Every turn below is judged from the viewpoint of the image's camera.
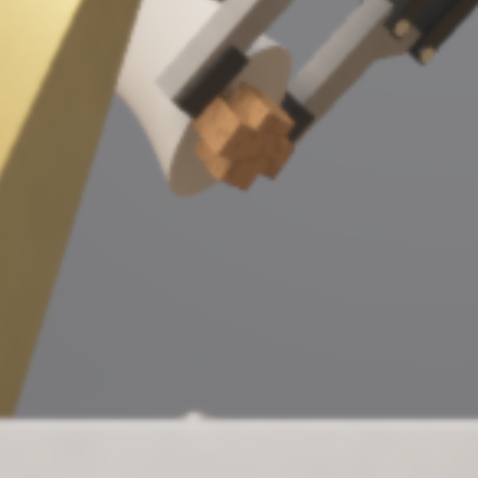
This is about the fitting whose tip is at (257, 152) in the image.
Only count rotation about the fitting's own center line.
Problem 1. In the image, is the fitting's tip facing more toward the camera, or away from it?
toward
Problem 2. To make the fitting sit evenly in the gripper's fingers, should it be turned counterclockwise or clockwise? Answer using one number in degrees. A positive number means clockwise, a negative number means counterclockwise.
9
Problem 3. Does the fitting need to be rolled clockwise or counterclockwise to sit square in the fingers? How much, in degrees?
clockwise, 9 degrees
